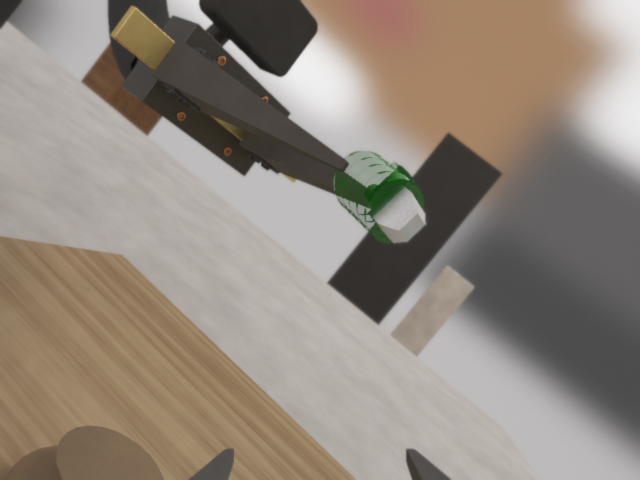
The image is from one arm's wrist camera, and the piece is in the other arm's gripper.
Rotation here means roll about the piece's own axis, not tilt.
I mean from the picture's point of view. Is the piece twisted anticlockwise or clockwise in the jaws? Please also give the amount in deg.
5.7 degrees clockwise
